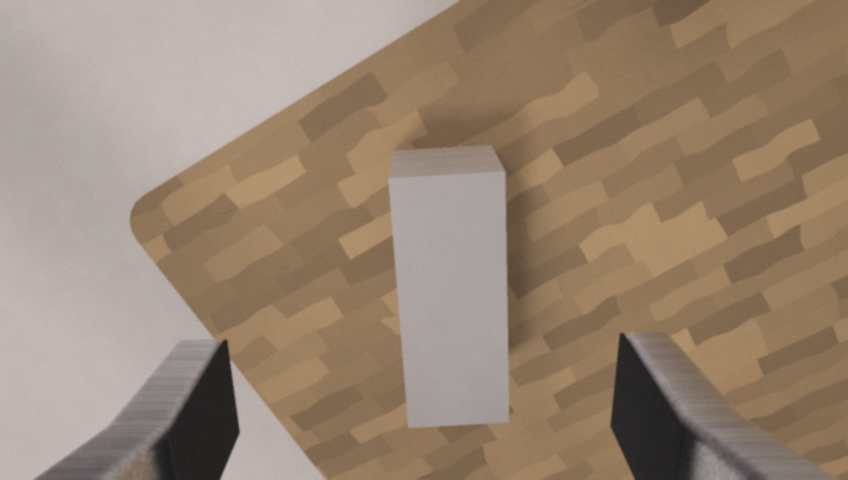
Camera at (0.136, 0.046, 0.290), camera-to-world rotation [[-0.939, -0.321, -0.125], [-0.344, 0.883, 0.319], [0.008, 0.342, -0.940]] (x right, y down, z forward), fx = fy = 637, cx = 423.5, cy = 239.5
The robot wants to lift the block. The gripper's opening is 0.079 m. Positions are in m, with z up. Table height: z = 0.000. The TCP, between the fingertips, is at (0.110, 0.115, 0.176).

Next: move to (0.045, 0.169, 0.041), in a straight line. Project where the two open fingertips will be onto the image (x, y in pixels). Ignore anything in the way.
(427, 358) and (604, 355)

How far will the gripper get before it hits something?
About 0.149 m
